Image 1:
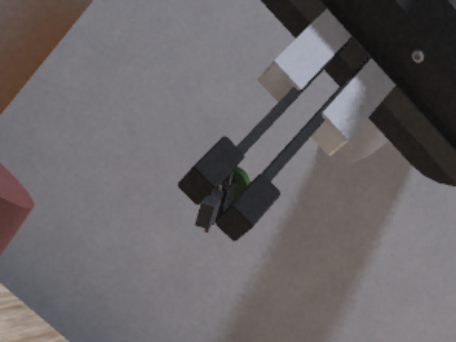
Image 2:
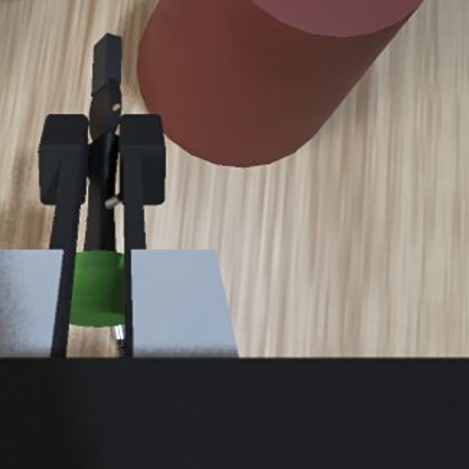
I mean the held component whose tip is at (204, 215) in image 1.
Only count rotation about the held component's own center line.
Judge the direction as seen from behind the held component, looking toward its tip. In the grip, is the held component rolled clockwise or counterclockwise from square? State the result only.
Clockwise

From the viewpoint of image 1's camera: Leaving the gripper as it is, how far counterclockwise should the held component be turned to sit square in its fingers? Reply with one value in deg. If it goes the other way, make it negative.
-28

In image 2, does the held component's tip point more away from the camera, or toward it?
Away

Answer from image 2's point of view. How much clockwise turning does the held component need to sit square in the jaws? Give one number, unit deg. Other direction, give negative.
-28
